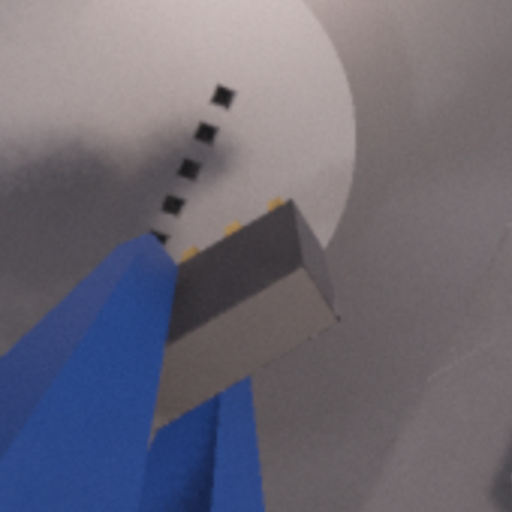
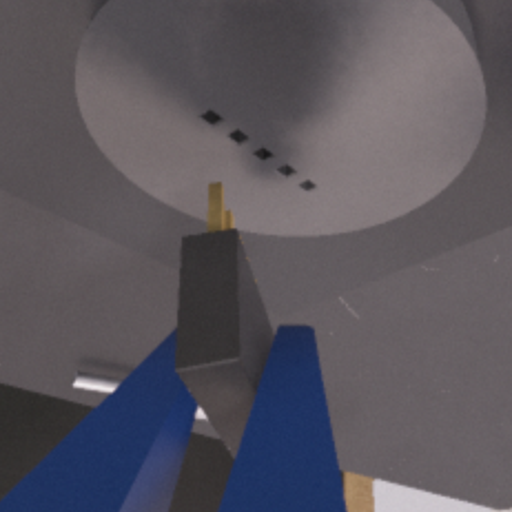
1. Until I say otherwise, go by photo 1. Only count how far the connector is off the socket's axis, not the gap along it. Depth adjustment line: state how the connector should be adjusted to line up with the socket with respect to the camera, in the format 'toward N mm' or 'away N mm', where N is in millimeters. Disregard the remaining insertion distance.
toward 4 mm
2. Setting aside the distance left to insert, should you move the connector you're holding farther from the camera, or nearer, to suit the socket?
Nearer
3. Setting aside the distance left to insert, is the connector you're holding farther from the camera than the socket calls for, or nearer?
Farther
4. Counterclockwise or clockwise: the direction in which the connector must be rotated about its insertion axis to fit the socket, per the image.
counterclockwise
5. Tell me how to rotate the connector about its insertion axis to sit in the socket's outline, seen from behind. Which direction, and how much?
Counterclockwise, 35 degrees
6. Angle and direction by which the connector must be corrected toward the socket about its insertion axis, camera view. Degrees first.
35° counterclockwise
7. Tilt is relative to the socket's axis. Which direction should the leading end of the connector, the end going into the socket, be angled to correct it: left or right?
left
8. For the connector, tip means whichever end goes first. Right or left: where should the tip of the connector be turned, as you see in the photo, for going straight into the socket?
left
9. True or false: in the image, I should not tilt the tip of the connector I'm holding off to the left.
False
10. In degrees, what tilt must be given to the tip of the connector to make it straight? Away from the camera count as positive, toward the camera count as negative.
-6°
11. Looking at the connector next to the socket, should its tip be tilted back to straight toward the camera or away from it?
Its tip should be tilted back toward the camera.
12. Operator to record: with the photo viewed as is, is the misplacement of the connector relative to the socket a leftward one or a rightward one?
Leftward
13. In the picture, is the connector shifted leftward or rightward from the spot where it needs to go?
It's shifted leftward.
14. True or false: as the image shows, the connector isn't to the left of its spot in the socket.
False
